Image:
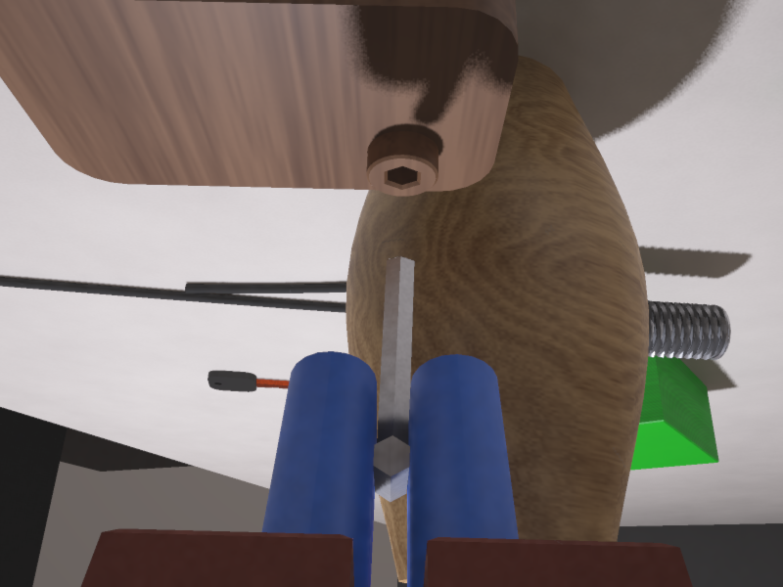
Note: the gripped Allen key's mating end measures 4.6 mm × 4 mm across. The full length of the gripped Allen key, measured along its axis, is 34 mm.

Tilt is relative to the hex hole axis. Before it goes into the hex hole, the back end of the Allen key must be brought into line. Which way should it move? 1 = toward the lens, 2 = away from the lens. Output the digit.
2
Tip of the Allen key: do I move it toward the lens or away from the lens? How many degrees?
Toward the lens, 4°
